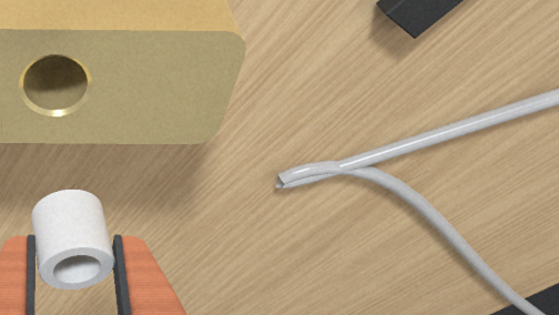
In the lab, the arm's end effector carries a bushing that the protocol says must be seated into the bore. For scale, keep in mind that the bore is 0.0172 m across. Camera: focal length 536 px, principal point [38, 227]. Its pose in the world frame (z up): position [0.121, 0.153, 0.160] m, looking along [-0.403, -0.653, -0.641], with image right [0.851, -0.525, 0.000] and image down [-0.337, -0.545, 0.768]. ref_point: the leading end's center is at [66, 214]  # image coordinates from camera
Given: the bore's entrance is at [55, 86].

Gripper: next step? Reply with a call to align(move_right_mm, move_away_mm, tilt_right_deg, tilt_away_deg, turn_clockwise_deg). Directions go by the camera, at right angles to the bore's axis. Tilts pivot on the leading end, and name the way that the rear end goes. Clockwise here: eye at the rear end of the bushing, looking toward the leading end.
align(-1.6, 0.0, -6, -1, 0)

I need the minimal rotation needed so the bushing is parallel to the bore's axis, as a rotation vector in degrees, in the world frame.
[-4, -5, 0]

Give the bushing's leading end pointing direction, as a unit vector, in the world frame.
[-0.08, 0.06, -0.99]

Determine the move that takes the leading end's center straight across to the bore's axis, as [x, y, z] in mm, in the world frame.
[-1.3, 0.8, 0.0]

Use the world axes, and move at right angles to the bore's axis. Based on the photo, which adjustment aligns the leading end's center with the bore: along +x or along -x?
-x
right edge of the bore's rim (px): [87, 85]
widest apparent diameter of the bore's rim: 65 px
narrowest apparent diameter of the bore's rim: 54 px
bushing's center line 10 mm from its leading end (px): [73, 252]
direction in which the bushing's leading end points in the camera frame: [-0.11, -0.77, 0.63]
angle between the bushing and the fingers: 6°
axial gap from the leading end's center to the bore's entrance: 44.8 mm
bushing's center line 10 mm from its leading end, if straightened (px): [68, 251]
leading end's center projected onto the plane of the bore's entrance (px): [61, 86]
